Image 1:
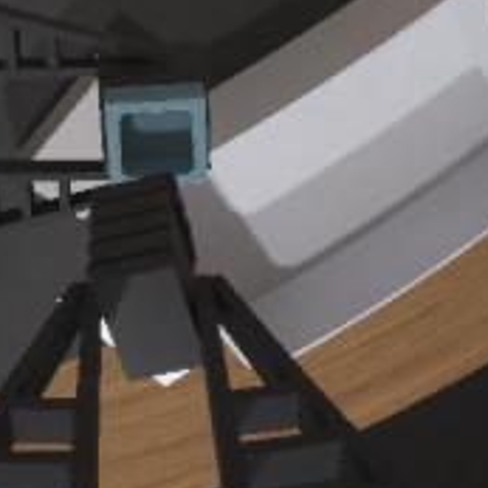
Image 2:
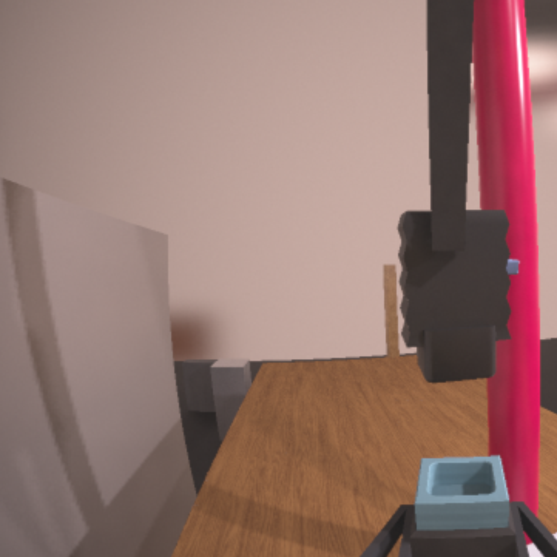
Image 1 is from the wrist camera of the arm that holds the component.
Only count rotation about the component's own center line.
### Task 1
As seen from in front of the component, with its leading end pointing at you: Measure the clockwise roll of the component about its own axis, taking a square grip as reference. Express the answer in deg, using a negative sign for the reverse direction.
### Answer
12.2

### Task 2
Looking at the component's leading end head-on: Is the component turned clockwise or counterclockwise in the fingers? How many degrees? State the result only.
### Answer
Clockwise, 12.2°

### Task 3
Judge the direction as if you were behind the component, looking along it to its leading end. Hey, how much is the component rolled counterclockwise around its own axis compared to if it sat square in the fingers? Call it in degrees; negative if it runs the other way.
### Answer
12.2
